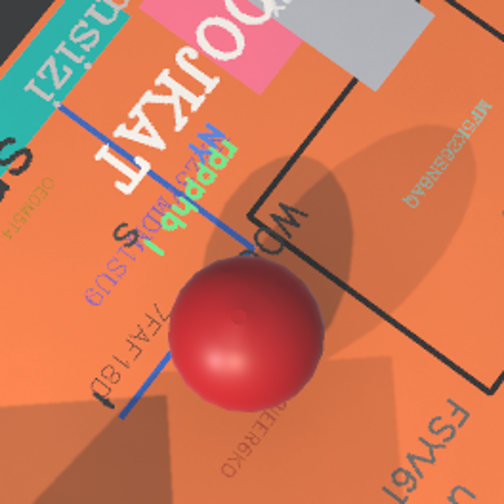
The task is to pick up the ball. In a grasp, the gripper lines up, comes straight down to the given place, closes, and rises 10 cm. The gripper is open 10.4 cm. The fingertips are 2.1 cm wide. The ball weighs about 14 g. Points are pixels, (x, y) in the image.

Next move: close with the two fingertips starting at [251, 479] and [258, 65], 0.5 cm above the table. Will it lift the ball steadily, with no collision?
Yes
